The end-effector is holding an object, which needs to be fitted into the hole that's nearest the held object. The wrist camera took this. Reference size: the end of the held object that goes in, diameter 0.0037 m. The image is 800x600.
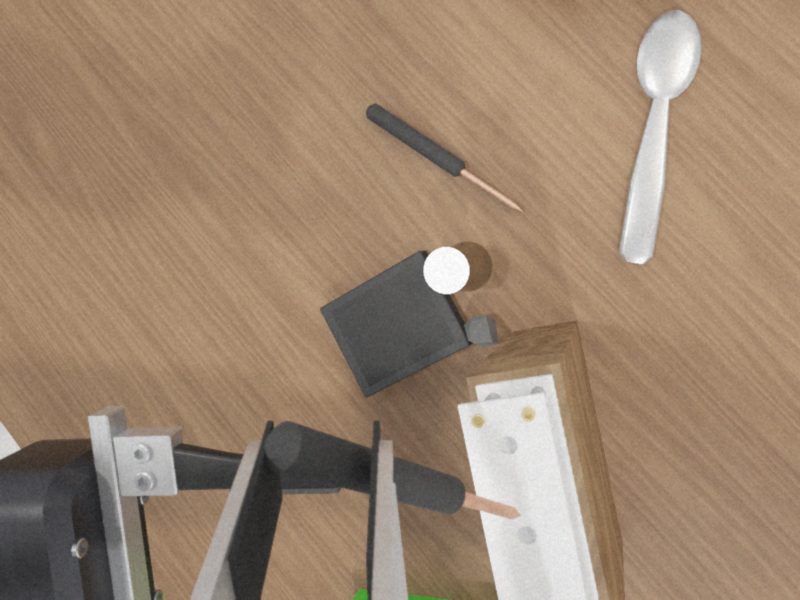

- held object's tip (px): (520, 515)
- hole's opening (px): (526, 535)
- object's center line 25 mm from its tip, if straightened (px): (507, 554)
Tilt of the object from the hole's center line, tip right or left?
right
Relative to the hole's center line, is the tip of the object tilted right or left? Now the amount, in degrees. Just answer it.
right, 26°
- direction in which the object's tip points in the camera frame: [0.58, 0.38, 0.72]
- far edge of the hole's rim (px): (524, 544)
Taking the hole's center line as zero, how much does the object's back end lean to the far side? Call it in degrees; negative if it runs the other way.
-23
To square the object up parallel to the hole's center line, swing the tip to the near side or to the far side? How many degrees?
near side, 23°
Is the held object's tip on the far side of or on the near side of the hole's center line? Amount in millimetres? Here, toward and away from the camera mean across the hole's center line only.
near side, 7 mm
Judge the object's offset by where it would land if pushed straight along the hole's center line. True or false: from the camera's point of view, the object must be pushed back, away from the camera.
True
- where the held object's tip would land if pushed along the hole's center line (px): (521, 511)
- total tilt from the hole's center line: 34°
